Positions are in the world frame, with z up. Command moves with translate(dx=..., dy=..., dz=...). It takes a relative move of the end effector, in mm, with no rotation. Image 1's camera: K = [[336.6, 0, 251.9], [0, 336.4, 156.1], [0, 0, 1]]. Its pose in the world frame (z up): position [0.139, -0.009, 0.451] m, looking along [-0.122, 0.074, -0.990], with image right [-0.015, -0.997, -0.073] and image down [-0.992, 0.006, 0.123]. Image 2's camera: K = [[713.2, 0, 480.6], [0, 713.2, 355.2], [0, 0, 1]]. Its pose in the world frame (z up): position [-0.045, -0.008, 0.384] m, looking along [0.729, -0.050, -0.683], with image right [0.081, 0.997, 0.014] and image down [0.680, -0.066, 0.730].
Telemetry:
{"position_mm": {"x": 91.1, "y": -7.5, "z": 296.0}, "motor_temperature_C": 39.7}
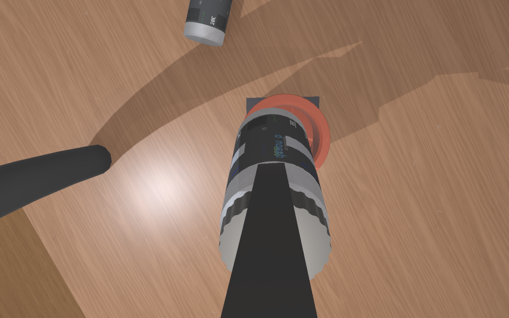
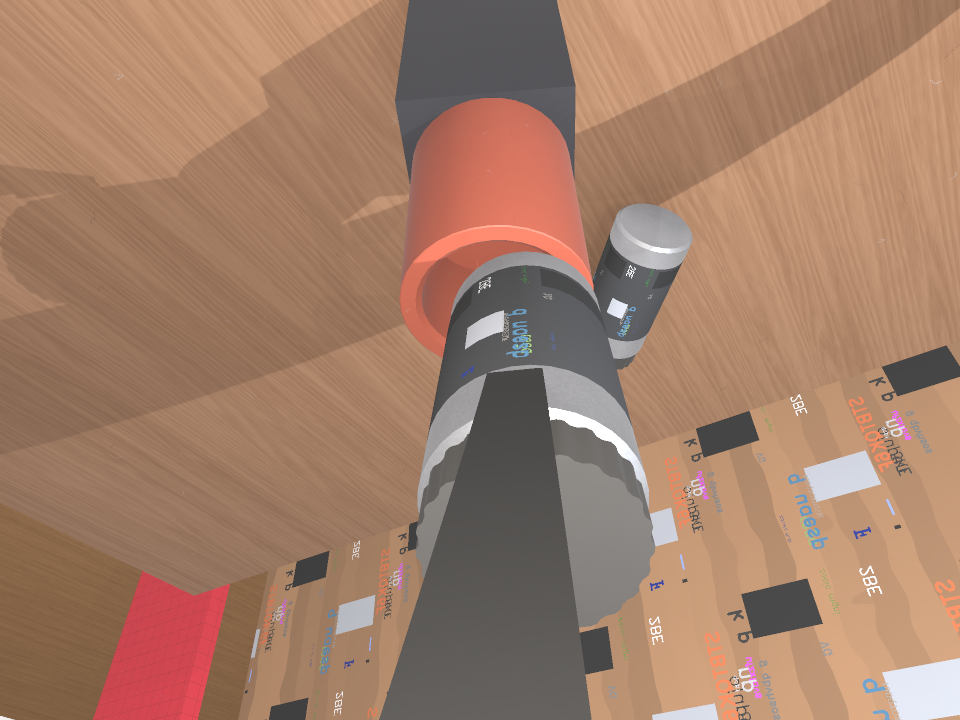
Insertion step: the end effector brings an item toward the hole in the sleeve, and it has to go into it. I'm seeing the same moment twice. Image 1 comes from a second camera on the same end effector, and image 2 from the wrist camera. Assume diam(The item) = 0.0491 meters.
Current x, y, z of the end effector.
{"x": 91.1, "y": -7.5, "z": 296.0}
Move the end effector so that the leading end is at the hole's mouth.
translate(dx=-0.5, dy=-9.2, dz=-7.9)
